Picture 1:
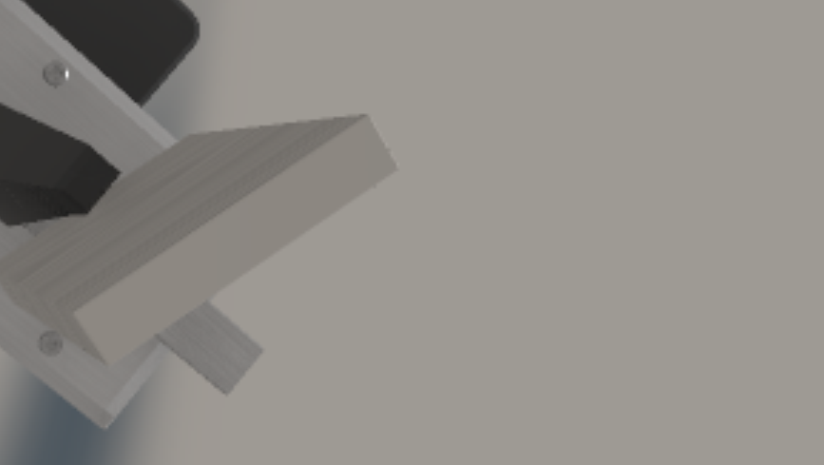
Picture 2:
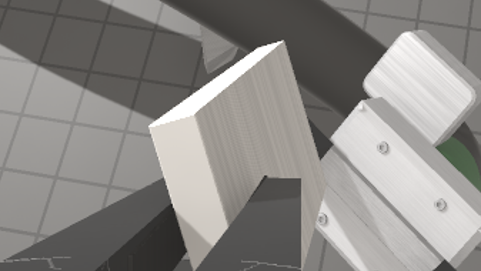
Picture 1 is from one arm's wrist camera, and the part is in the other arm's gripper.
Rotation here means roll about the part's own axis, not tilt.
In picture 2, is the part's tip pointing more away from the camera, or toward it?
Away

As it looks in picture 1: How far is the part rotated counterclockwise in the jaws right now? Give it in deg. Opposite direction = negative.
-17

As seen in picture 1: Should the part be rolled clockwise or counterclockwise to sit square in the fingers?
Counterclockwise

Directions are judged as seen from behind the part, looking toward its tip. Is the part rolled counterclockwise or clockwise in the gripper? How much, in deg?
Counterclockwise, 17 degrees

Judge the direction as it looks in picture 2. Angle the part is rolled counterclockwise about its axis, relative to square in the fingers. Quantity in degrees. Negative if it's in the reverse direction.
+17
